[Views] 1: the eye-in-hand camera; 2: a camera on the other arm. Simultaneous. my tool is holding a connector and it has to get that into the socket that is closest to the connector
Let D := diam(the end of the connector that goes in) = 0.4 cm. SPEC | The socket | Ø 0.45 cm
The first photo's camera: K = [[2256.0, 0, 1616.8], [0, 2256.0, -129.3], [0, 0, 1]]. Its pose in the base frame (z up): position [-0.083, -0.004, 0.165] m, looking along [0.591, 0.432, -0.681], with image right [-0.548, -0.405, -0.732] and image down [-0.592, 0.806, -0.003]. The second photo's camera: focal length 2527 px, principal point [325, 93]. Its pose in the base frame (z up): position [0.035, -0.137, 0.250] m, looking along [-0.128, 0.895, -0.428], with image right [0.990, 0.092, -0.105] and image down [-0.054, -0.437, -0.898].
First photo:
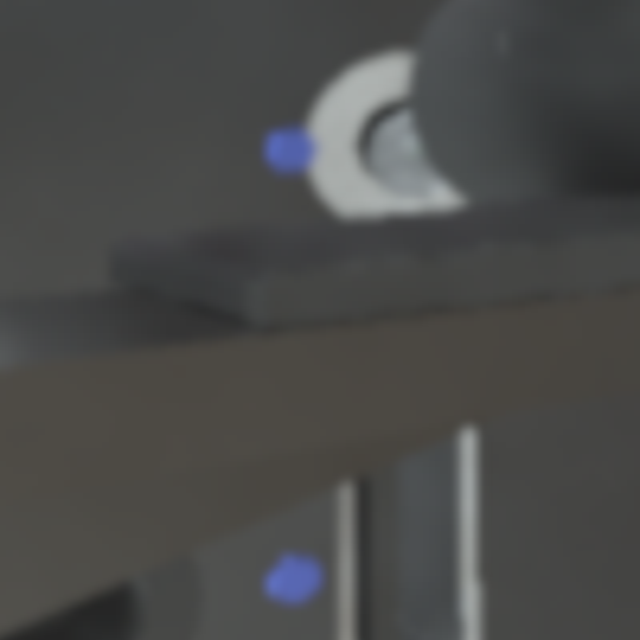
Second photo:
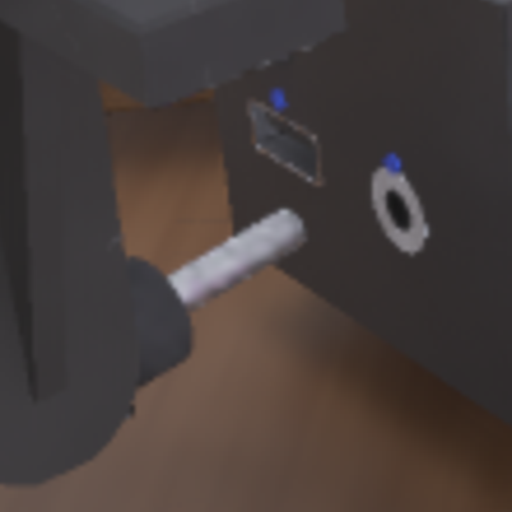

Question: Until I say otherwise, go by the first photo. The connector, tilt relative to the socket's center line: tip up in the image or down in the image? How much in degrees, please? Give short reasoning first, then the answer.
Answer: Tip at [412, 157]
20 mm back along its center line: [572, 85]
If it were straight, that would be at [560, 182]
The difference has a component of 96.7 px up in the image
At about 25.49 px/mm, that's 96.7 / 25.49 = 3.8 mm
Its tail end leans asin(3.8 / 20) = 11° that way, so its tip points down in the image
So: Down, 11°
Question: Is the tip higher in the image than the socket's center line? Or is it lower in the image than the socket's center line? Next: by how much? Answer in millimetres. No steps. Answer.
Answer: Lower, 0.1 mm
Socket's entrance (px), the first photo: [405, 141]
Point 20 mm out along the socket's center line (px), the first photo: [536, 162]
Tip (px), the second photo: [294, 226]
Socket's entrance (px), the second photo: [398, 210]
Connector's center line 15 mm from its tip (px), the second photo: [178, 295]
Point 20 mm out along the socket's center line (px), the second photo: [226, 281]
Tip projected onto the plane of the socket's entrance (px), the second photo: [396, 184]
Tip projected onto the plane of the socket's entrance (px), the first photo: [342, 145]
